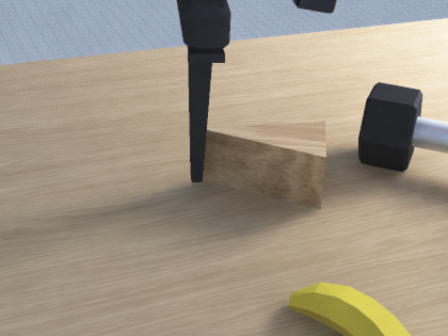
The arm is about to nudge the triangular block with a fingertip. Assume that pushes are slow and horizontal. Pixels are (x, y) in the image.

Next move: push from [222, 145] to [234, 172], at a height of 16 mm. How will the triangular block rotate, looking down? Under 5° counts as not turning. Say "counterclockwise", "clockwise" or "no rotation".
counterclockwise
